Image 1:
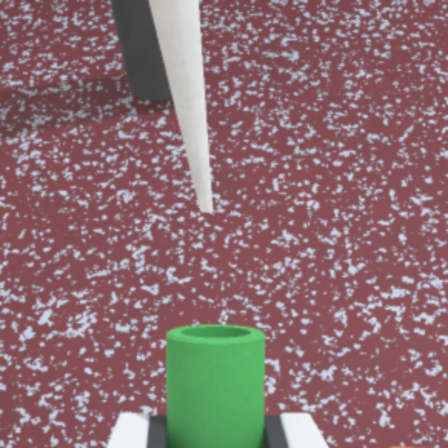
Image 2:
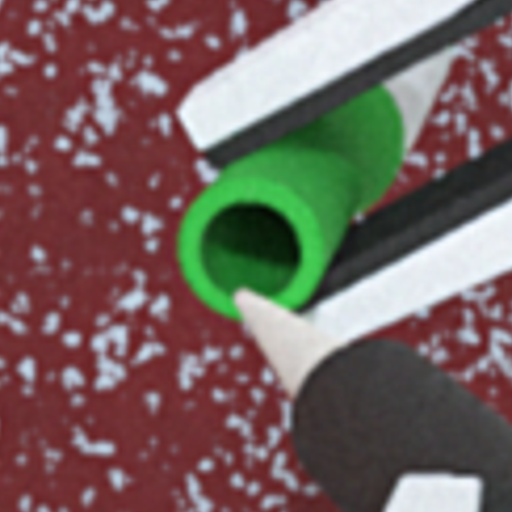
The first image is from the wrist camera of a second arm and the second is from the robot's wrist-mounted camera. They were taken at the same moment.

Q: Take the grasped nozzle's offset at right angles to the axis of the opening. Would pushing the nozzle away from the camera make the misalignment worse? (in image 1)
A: No
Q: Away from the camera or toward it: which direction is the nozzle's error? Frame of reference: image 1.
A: Toward the camera.
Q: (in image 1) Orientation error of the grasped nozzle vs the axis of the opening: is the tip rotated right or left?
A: Right
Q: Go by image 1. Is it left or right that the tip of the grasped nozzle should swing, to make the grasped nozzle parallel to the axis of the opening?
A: Left
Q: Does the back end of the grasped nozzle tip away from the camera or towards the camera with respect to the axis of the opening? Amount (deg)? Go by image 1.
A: Towards, 19.1°
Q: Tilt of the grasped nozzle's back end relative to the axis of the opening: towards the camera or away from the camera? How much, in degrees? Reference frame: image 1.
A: Towards, 19.1°
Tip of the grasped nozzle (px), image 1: (206, 210)
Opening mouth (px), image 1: (215, 332)
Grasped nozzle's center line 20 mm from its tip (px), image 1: (180, 41)
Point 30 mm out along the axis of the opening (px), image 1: (217, 85)
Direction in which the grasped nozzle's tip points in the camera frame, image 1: [0.15, 0.85, 0.51]
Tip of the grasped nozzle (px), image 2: (243, 298)
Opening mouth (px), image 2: (250, 251)
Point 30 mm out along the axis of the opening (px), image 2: (191, 336)
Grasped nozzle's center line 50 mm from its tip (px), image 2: (417, 463)
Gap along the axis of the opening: 15.3 mm
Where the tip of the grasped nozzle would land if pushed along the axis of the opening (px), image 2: (269, 258)
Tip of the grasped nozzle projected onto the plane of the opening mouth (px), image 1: (206, 333)
